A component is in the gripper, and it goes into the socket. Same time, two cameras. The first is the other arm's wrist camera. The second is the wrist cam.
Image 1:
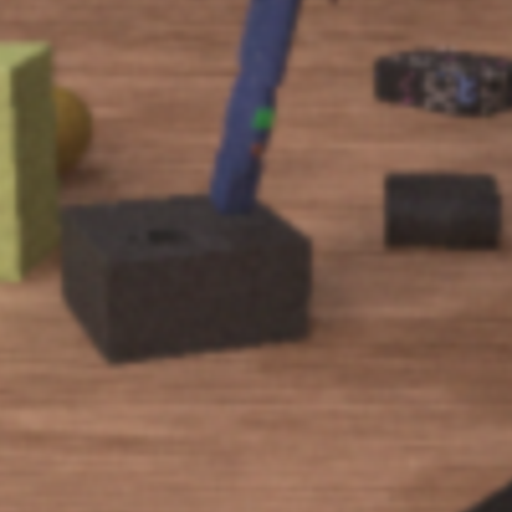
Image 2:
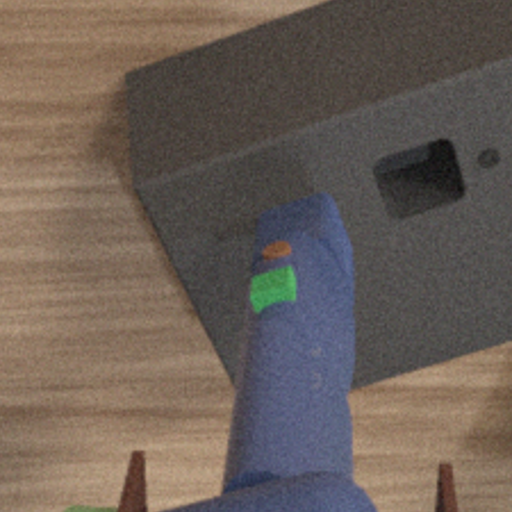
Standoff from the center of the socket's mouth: 5.6 mm
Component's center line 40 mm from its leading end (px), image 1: (273, 8)
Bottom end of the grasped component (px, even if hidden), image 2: (305, 228)
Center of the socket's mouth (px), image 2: (419, 180)
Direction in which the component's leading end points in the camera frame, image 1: [-0.14, 0.81, 0.57]
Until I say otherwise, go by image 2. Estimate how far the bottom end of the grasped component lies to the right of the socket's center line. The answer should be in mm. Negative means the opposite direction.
-11.4
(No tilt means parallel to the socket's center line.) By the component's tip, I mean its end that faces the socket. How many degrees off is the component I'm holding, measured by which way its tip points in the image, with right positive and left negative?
6°
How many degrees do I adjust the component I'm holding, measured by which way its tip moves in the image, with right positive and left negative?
-6°
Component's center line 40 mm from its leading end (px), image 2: (291, 499)
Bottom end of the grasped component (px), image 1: (229, 207)
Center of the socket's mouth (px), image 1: (166, 236)
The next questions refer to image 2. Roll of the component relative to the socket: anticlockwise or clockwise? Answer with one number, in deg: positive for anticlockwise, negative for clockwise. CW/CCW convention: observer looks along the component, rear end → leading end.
2
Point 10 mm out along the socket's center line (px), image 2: (443, 246)
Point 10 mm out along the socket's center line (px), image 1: (166, 185)
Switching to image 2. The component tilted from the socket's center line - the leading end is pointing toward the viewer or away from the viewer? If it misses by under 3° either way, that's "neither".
Away
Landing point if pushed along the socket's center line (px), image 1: (229, 235)
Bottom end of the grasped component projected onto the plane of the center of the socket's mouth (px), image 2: (297, 192)
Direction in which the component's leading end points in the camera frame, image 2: [0.09, -0.46, 0.89]
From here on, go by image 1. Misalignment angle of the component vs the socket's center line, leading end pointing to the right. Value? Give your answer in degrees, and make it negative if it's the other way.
-10
